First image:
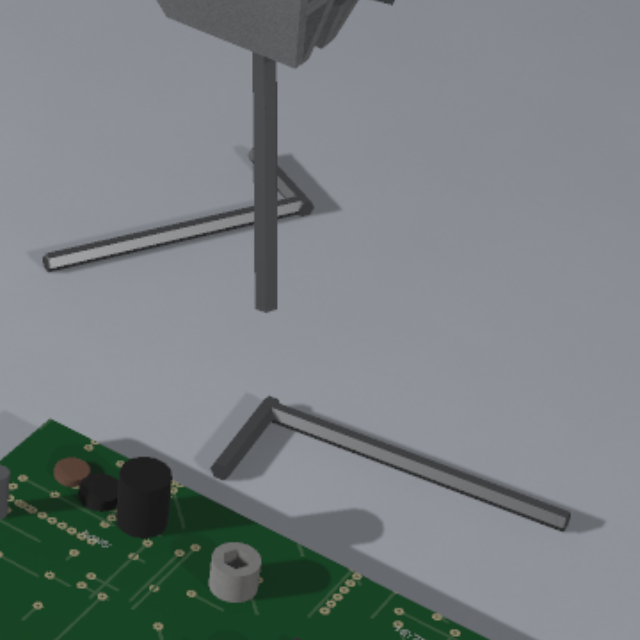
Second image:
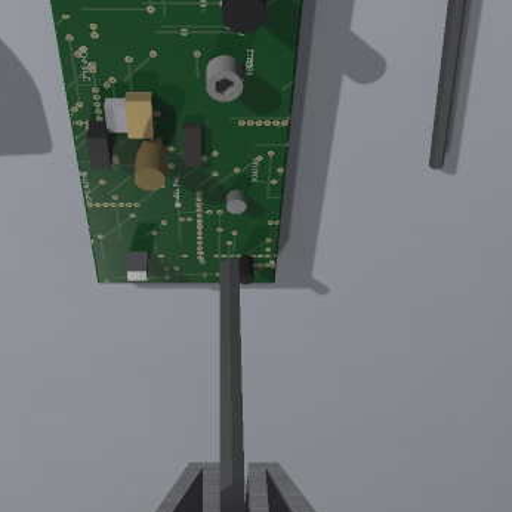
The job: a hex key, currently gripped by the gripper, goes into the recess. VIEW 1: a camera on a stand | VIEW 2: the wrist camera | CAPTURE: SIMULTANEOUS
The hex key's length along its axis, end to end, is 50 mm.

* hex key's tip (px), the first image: [266, 306]
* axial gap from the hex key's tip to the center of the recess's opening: 42.6 mm
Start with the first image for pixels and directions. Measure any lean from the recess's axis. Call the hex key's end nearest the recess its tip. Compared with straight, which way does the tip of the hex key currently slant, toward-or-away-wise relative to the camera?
Toward the camera
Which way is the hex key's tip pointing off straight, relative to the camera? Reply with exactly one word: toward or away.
toward
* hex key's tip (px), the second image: [229, 265]
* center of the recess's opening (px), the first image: [236, 559]
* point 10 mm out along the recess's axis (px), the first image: [243, 503]
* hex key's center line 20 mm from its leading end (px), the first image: [265, 168]
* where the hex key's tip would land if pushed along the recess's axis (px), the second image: [225, 86]
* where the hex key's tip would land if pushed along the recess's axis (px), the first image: [236, 558]
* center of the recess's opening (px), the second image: [224, 86]
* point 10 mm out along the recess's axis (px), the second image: [225, 122]
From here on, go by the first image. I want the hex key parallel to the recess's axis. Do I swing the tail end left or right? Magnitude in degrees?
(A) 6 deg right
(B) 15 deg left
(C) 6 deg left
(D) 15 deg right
A
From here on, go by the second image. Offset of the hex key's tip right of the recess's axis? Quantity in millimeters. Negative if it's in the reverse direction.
0.1
